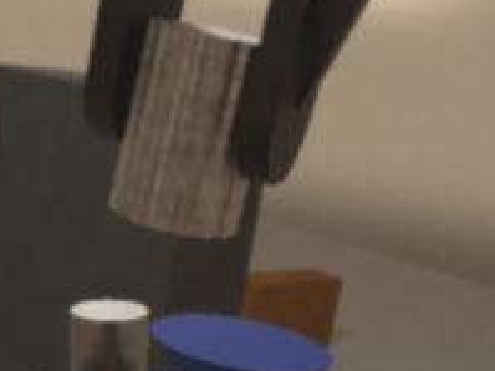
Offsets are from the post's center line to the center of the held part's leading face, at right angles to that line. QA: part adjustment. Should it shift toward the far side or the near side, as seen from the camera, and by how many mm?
Far side, 3 mm

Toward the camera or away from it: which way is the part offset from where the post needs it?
Toward

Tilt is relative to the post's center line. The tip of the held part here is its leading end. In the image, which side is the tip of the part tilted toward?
Left

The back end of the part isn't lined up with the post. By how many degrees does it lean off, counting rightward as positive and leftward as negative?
+11°

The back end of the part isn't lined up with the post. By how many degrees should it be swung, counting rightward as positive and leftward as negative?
-11°

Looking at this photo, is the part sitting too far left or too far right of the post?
It's sitting too far right.

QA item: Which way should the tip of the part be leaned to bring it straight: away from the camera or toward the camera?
The tip should be leaned 4° toward the camera.

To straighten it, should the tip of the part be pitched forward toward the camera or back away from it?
The tip should be pitched forward toward the camera.
